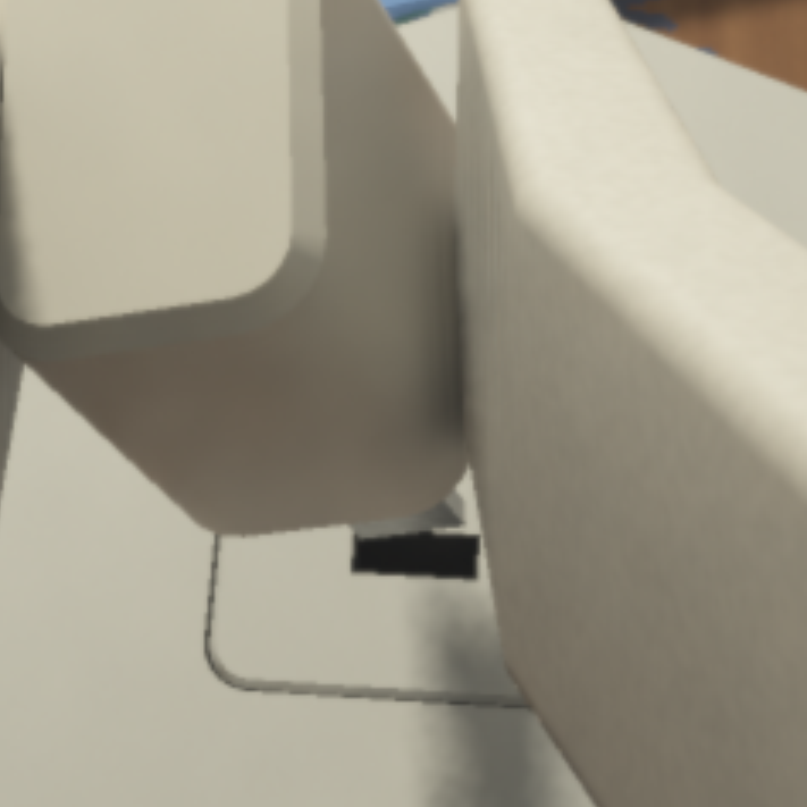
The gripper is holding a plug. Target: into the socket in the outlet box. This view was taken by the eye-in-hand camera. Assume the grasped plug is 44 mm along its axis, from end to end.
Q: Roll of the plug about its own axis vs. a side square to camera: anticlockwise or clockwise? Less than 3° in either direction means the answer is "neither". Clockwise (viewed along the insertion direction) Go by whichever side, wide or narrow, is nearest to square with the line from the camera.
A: clockwise

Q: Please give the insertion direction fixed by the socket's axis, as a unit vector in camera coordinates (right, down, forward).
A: [0.09, 0.58, 0.81]

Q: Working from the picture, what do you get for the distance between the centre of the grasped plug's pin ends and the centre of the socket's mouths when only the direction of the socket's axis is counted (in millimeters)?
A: 7.8 mm

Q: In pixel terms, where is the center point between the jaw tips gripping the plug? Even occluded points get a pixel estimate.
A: (238, 174)

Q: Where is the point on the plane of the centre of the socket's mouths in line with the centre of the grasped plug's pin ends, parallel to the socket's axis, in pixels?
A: (414, 467)

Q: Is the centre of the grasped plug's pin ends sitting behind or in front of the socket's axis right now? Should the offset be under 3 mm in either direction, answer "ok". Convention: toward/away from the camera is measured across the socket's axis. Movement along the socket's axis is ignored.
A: ok

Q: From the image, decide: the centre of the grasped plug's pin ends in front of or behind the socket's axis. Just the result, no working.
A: in front

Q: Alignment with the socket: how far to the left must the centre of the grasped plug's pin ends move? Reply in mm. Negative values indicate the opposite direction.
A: -0.5

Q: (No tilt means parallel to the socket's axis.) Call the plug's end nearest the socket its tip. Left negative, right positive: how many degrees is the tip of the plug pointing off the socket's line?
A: 14°

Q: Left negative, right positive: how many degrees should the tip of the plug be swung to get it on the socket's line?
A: -14°

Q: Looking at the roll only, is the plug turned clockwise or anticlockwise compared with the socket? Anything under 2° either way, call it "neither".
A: anticlockwise

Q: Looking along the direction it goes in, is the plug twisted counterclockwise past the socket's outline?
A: Yes.

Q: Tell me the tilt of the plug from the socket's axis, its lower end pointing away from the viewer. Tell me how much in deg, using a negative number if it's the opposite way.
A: 1

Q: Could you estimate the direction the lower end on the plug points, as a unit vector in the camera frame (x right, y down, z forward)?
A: [0.33, 0.52, 0.78]

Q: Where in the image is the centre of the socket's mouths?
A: (421, 453)

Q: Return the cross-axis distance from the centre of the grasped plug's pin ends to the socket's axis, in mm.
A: 1.0 mm
